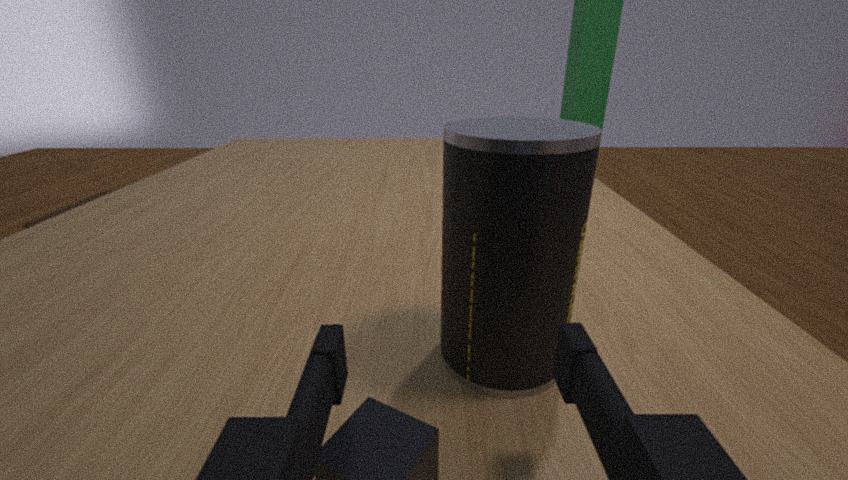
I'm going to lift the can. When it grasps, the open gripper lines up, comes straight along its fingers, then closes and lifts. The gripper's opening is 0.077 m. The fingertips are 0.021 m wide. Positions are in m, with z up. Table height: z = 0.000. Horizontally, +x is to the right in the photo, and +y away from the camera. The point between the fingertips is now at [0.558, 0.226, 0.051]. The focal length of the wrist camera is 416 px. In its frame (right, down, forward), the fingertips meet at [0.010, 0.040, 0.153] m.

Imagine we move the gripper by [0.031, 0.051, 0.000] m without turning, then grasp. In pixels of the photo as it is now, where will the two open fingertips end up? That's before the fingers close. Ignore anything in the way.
[429, 280] and [589, 279]

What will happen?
It's held firmly, and lifts cleanly.

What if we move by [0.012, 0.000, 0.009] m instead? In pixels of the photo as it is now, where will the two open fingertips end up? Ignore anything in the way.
[376, 331] and [590, 329]

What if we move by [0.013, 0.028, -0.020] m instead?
[389, 345] and [560, 344]

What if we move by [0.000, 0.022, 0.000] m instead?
[354, 316] and [540, 315]

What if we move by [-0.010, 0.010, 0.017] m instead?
[318, 295] and [525, 294]

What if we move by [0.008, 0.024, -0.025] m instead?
[376, 361] and [549, 360]

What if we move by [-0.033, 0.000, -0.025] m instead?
[266, 402] and [463, 401]
